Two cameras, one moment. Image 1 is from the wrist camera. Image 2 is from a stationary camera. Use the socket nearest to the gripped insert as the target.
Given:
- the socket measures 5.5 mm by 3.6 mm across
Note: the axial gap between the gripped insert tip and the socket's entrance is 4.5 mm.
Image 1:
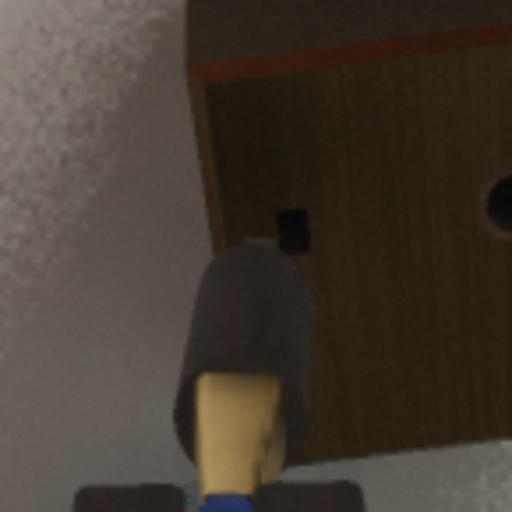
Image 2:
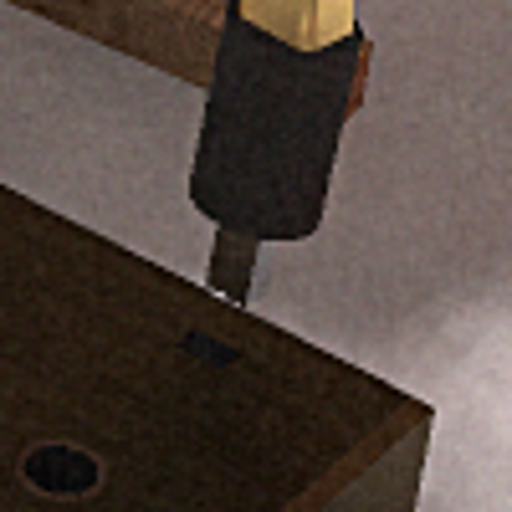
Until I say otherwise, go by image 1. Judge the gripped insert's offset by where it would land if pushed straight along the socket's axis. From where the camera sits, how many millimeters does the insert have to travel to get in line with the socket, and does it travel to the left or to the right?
4 mm, to the right
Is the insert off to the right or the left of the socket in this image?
The left
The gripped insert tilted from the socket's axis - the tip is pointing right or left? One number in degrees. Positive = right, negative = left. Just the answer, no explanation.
6
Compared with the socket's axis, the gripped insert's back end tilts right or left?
left
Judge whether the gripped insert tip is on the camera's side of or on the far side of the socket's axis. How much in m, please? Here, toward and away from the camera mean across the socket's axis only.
0.000 m
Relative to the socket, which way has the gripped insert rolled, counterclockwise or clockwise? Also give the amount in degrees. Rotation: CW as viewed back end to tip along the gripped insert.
7° clockwise
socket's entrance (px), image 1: (293, 232)
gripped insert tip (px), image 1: (258, 257)
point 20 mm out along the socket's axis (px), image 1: (308, 319)
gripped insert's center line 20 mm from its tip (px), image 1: (247, 354)
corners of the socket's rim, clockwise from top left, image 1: (275, 211), (307, 207), (312, 252), (280, 256)
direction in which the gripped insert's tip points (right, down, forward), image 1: [0.08, -0.41, 0.91]
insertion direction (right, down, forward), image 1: [-0.02, -0.40, 0.92]
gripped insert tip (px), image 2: (235, 291)
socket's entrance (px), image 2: (208, 348)
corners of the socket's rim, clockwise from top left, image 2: (174, 344), (194, 328), (242, 352), (222, 370)
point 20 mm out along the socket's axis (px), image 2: (236, 184)
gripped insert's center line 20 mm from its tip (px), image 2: (273, 117)
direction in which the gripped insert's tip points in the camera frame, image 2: [-0.10, 0.84, 0.53]
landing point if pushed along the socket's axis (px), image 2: (229, 327)
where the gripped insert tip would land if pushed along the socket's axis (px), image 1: (257, 240)
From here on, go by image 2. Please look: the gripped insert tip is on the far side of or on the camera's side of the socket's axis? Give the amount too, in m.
0.004 m to the far side
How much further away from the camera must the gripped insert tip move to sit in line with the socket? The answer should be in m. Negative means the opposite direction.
-0.004
